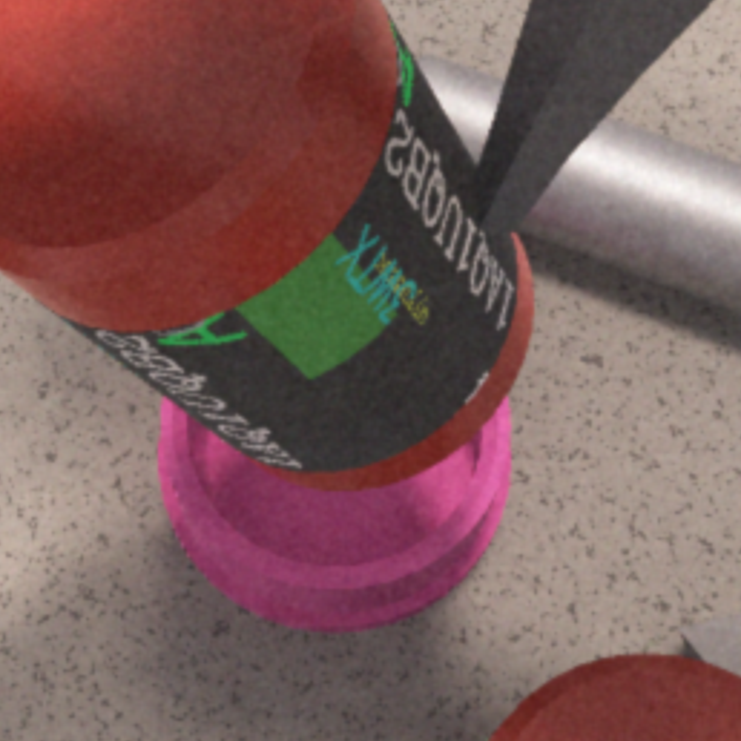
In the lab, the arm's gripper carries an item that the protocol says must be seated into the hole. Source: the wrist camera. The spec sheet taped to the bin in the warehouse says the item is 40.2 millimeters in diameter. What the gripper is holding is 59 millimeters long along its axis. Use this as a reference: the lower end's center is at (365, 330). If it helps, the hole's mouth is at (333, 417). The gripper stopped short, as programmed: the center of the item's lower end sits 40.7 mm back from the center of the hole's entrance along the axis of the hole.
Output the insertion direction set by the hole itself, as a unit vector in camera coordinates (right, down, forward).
[0.08, 0.38, 0.92]
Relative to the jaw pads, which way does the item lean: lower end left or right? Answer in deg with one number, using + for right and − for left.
27
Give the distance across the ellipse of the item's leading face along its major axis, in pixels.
314 px
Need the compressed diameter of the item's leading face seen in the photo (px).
266 px
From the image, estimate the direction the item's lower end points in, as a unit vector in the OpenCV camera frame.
[0.44, 0.36, 0.82]
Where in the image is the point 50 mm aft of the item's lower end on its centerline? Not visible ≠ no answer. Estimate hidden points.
(164, 104)
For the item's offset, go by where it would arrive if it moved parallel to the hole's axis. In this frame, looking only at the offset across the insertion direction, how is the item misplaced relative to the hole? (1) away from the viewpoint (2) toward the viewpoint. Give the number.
2
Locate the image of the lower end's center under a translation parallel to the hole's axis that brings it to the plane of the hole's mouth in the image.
(357, 446)
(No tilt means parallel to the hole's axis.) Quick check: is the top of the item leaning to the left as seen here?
Yes.
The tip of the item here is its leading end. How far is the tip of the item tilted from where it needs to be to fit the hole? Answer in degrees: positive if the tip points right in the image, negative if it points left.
+22°
